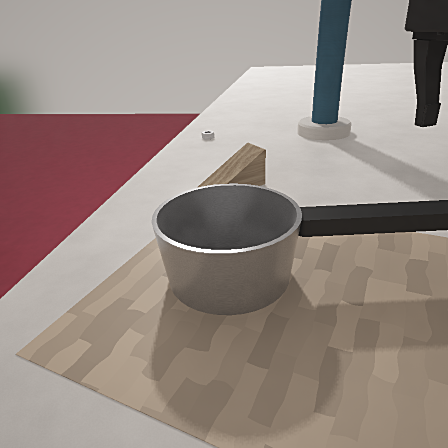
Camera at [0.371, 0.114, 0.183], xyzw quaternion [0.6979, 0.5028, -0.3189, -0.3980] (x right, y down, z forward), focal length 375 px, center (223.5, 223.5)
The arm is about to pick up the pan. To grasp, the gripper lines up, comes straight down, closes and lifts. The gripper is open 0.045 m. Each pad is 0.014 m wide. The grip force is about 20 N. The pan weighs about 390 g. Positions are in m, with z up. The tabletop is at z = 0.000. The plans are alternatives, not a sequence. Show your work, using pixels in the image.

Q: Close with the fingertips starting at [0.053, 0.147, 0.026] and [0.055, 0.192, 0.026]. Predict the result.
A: Open fingertips: [166, 211] and [213, 204]
Their height above the table: 0.026 m
Way in: clear.
Between the pads: nothing. They close 0.015 m to the side of it.
Answer: The fingers miss it, and close on air.

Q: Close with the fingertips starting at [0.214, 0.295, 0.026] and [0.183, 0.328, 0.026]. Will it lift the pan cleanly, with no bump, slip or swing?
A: Open fingertips: [426, 275] and [431, 243]
Their height above the table: 0.026 m
Way in: a finger hits the pan at [445, 214].
Answer: No.
